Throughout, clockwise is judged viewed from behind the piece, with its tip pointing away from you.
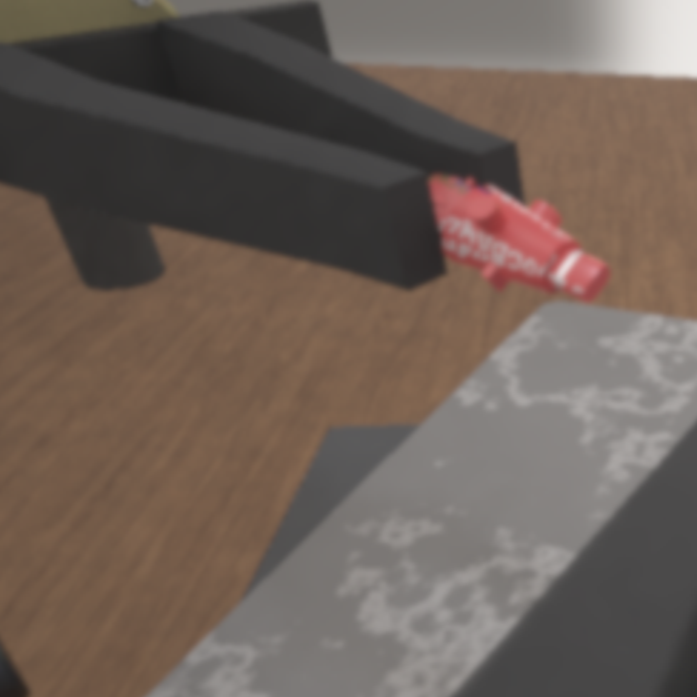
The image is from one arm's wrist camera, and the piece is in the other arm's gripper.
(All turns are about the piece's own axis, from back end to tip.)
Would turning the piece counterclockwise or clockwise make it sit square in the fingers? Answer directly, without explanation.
Counterclockwise
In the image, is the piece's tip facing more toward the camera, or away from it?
Toward
